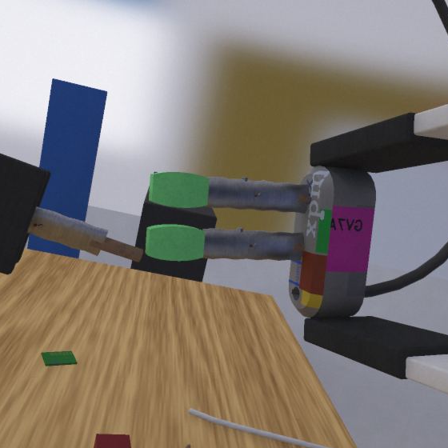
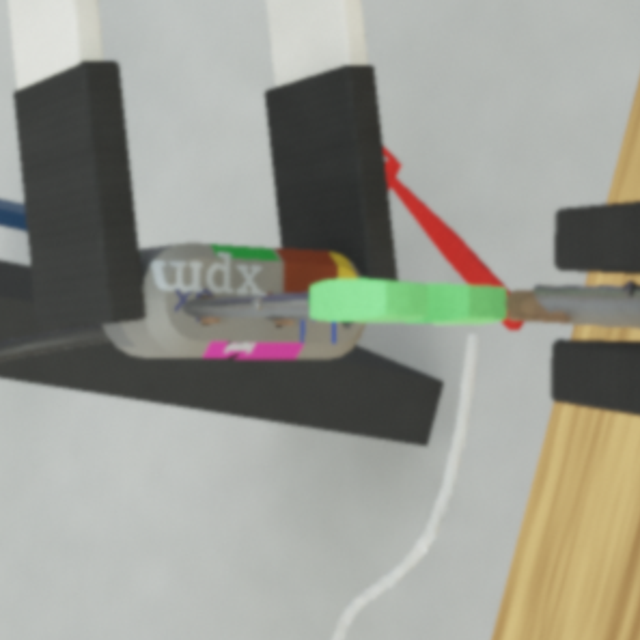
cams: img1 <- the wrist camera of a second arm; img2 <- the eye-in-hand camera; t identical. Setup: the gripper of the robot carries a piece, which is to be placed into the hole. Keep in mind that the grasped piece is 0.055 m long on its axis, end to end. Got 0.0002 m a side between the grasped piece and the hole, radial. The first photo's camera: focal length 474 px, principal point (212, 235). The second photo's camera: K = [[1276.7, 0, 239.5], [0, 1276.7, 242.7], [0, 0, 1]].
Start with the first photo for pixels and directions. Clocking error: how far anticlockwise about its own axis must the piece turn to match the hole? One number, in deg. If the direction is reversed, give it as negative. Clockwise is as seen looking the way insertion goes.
+29
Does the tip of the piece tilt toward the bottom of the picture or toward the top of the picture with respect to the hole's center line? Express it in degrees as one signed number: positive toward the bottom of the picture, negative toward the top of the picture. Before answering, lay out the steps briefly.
Tip at (140, 255)
20 mm back along its center line: (63, 230)
If it were straight, that would be at (59, 253)
The difference has a component of 23.7 px toward the top of the picture
At about 4.1 px/mm, that's 23.7 / 4.1 = 5.8 mm
Its rear end leans asin(5.8 / 20) = 17° that way, so its tip points toward the bottom of the picture
Answer: +17
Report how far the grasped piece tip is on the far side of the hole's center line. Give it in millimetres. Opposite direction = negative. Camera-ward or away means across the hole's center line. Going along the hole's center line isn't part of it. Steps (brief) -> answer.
The first photo: tip at (140, 255), hole at (296, 293)
The second photo: tip at (516, 303), hole at (347, 313)
Let g be the gap along the axis, d the offset away from the first photo's camera, and s the offset downward in the first photo
s ≈ -9.8 mm
In the first photo it looks 39.0 mm out along the axis: 0.87 g + 0.49 d + 0.02 s = 39.0
In the second photo it looks -0.5 mm across the axis (down is positive): 0.99 d - 0.16 s = -0.5
Solving: g = 46.2 mm, d = -2.1 mm
Answer: -2.1
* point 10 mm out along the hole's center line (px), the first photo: (265, 293)
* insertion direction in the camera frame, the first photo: [0.94, 0.04, 0.33]
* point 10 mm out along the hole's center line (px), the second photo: (388, 311)
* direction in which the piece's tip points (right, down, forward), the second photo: [-0.31, 0.03, 0.95]
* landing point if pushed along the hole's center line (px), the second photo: (298, 311)
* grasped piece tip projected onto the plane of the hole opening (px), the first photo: (299, 259)
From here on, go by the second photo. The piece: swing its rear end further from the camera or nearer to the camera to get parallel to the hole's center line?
further
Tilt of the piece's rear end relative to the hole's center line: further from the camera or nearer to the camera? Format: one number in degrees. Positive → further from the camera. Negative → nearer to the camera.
-17
